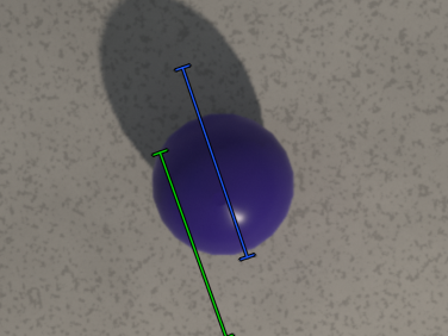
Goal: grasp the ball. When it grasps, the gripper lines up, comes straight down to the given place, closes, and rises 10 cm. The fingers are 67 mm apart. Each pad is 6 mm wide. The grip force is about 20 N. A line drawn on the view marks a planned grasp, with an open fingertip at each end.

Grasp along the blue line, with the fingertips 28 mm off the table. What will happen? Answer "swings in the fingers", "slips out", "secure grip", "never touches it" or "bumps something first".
secure grip
